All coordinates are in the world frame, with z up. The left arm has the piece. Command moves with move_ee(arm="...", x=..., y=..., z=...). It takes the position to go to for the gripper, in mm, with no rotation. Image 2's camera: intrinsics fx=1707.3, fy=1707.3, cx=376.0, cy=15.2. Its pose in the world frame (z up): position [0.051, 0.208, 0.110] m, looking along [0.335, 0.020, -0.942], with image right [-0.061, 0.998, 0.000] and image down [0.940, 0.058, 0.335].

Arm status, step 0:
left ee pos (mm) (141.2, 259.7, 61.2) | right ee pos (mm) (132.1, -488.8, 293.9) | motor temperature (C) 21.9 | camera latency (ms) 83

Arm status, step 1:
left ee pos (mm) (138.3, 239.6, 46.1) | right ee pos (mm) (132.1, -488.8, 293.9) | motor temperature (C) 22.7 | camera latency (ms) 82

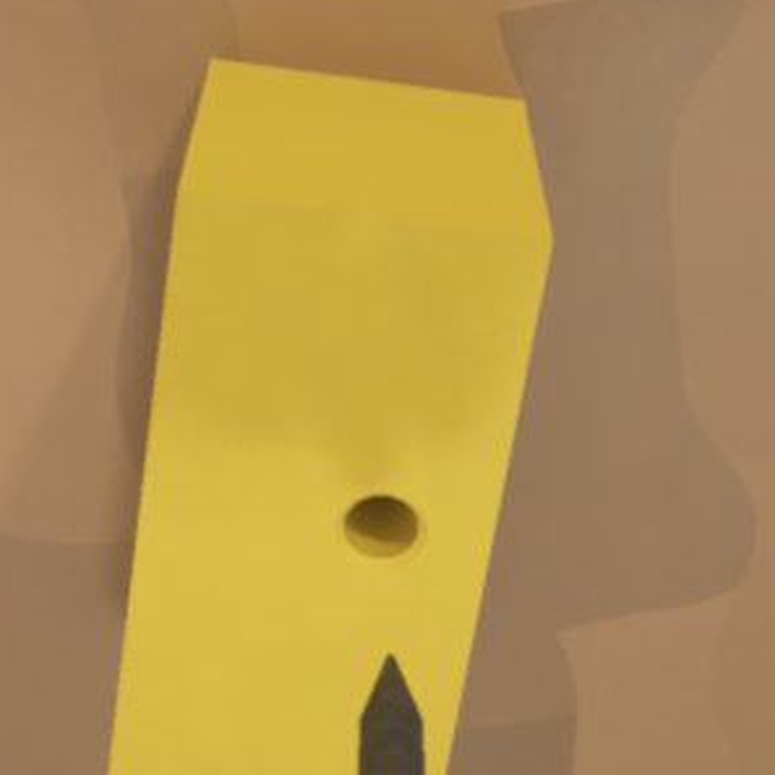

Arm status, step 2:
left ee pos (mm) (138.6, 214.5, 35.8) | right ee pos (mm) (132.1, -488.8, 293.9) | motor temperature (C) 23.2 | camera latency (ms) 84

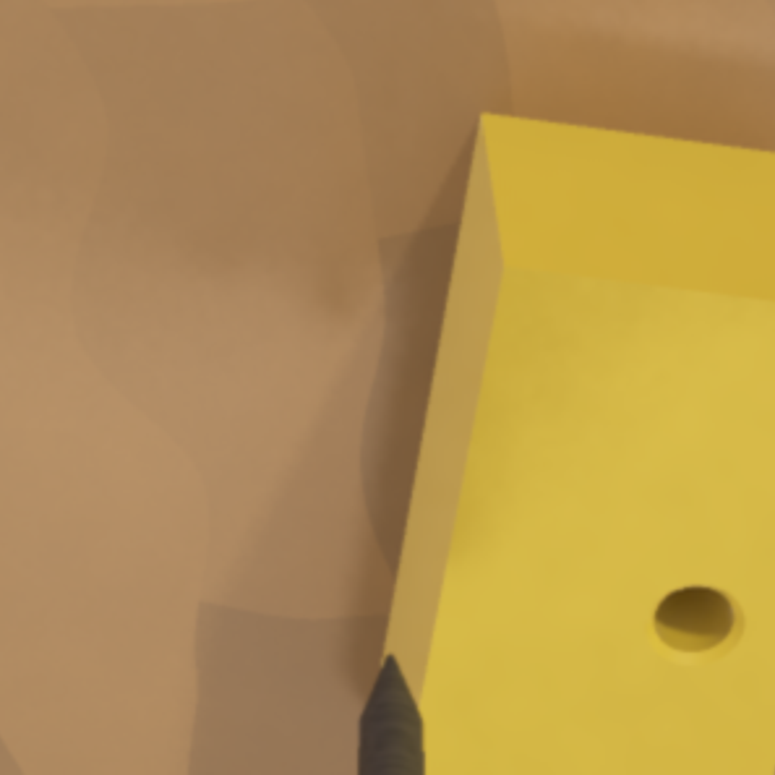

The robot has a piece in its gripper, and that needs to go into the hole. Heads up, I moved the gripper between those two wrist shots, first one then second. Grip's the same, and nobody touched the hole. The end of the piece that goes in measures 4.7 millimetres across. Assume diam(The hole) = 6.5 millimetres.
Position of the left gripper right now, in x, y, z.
(138.6, 214.5, 35.8)
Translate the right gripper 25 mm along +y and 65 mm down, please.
move_ee(arm="right", x=132.1, y=-463.8, z=228.9)
